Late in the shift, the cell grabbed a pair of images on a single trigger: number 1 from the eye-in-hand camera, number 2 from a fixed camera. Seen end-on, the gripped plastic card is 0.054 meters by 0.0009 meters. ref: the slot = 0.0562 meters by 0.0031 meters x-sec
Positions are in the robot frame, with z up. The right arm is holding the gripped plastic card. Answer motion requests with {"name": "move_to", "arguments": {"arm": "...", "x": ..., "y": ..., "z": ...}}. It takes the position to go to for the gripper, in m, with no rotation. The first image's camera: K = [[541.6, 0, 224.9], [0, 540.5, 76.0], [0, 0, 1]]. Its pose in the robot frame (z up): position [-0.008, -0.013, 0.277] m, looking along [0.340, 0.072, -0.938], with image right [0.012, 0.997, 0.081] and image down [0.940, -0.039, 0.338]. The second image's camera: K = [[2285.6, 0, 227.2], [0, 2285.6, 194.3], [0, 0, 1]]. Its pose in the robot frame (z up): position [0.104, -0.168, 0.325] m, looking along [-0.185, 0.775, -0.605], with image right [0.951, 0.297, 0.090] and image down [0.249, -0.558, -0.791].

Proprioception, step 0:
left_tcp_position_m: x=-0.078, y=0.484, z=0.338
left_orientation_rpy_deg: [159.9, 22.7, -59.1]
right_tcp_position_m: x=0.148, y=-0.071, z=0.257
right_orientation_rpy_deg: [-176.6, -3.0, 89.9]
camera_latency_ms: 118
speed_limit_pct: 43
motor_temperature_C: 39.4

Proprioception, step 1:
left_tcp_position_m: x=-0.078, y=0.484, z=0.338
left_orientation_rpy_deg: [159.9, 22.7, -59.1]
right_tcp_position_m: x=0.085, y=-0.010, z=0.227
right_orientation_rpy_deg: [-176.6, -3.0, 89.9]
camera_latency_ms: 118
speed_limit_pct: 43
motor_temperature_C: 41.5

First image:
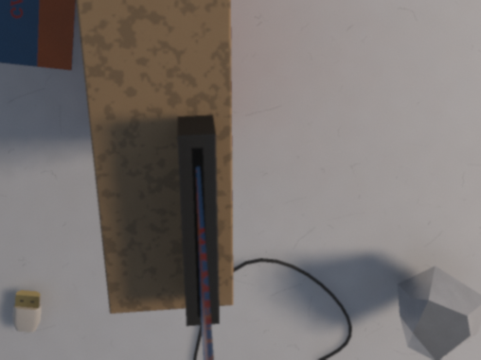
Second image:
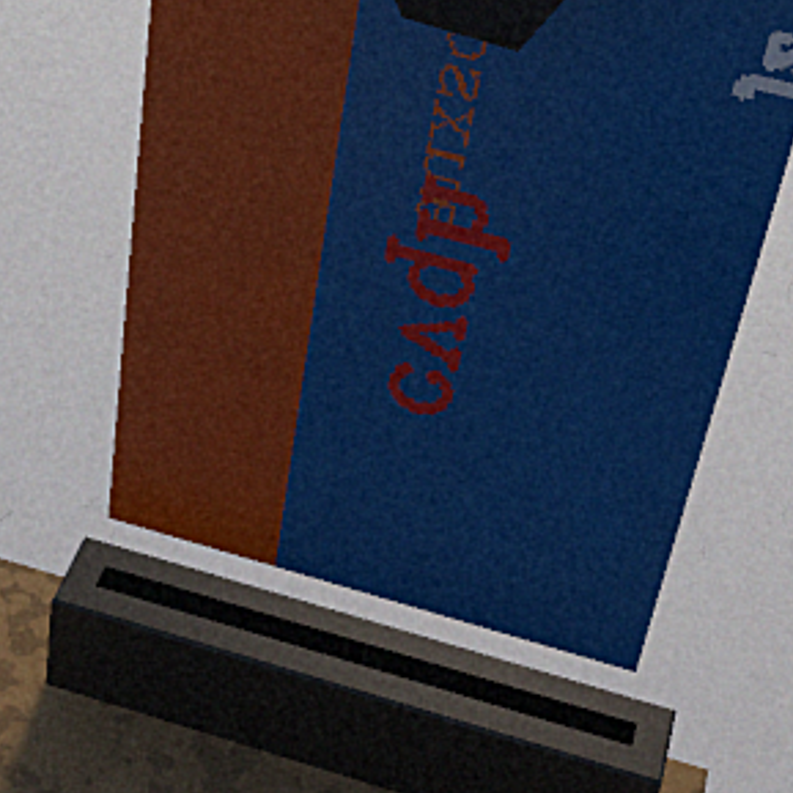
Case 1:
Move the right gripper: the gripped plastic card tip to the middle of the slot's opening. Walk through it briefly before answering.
Now at x=0.085, y=-0.010, z=0.227
Move by x=0.001, y=0.000, z=-0.009
x: 0.085 + 0.001 = 0.086
y: -0.010 + 0.000 = -0.010
z: 0.227 - 0.009 = 0.218
So: {"name": "move_to", "arguments": {"arm": "right", "x": 0.086, "y": -0.010, "z": 0.218}}

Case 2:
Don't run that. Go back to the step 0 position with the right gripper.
{"name": "move_to", "arguments": {"arm": "right", "x": 0.148, "y": -0.071, "z": 0.257}}

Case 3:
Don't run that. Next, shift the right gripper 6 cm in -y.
{"name": "move_to", "arguments": {"arm": "right", "x": 0.085, "y": -0.070, "z": 0.227}}
